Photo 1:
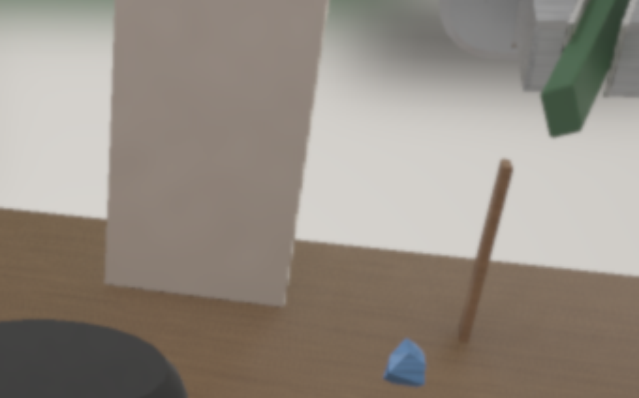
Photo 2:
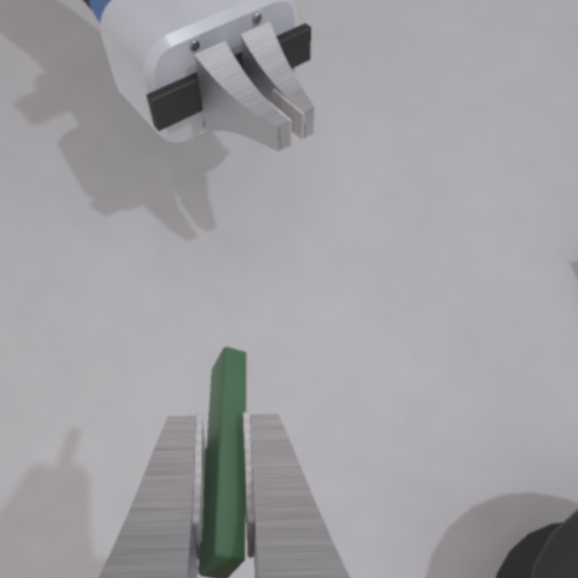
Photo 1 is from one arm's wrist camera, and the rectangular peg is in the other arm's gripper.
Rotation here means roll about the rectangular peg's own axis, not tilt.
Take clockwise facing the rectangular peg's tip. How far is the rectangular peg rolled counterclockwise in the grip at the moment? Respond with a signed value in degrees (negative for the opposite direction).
22
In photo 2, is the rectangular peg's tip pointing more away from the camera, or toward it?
Away
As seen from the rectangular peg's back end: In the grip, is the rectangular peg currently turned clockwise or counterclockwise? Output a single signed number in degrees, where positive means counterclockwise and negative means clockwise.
-22
